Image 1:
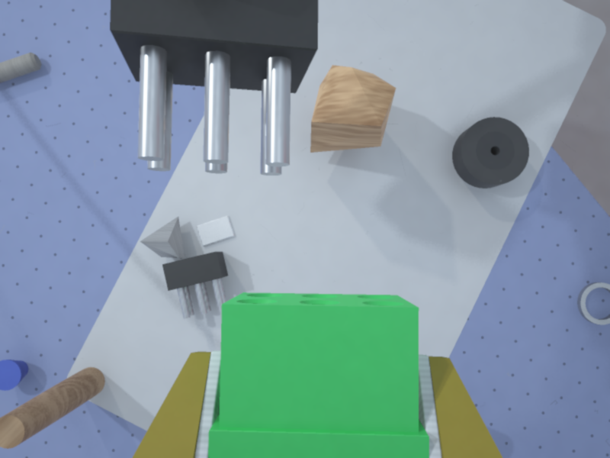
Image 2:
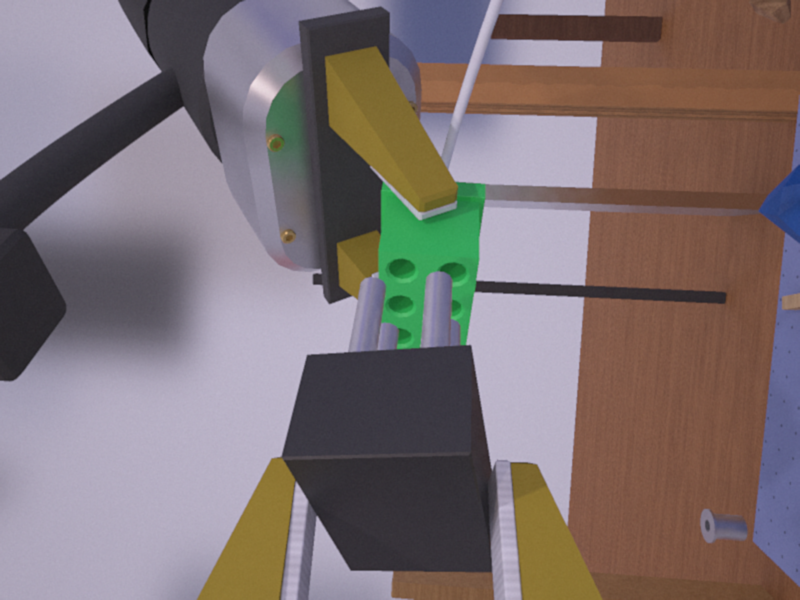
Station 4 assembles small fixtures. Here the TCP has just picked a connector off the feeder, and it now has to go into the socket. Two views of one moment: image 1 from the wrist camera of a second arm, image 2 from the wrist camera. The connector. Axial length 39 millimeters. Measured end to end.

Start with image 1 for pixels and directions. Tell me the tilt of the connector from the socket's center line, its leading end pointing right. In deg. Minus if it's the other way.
0
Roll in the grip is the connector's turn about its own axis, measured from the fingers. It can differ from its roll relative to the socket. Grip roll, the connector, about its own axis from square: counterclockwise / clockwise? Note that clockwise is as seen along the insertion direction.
Counterclockwise
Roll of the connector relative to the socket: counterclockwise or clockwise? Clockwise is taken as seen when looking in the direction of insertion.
Counterclockwise
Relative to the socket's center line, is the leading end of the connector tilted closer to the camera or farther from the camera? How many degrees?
0°
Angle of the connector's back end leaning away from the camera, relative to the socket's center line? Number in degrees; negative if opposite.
0
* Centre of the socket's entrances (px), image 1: [319, 299]
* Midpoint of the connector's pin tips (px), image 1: [216, 167]
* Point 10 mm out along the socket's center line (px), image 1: [320, 249]
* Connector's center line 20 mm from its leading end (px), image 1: [218, 71]
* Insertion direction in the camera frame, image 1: [-0.01, 1.00, -0.05]
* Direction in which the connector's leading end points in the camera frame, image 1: [-0.01, 1.00, -0.04]
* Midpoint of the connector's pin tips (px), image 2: [417, 329]
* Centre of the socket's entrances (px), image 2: [424, 308]
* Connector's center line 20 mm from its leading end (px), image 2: [409, 415]
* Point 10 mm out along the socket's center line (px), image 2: [422, 338]
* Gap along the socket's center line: 26.7 mm
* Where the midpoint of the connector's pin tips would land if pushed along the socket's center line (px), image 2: [424, 240]
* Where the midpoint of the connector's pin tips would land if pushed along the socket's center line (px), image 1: [213, 297]
